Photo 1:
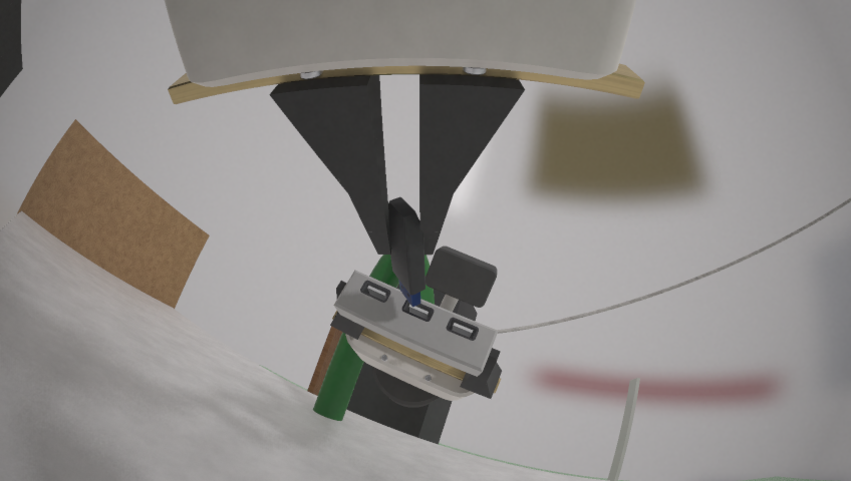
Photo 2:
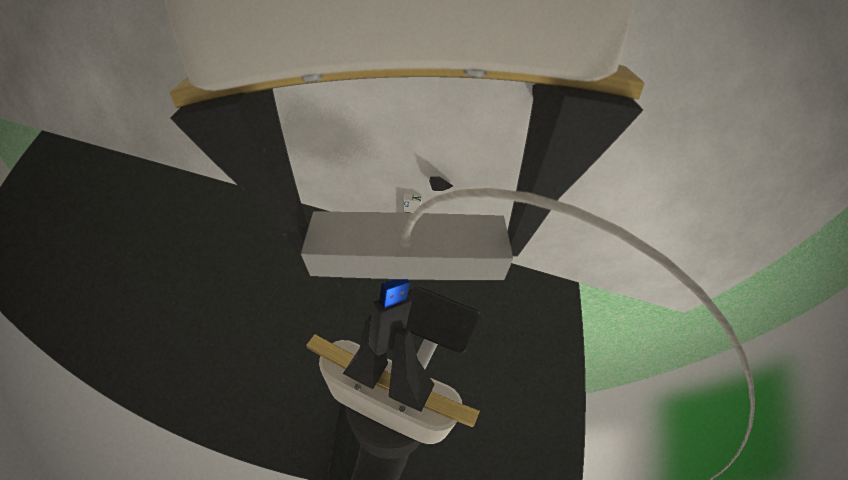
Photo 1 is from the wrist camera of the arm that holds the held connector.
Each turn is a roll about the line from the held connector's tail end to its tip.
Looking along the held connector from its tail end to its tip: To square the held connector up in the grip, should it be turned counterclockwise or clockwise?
Clockwise
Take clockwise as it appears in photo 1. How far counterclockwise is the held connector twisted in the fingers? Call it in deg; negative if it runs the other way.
31
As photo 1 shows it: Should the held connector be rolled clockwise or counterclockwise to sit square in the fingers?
Clockwise
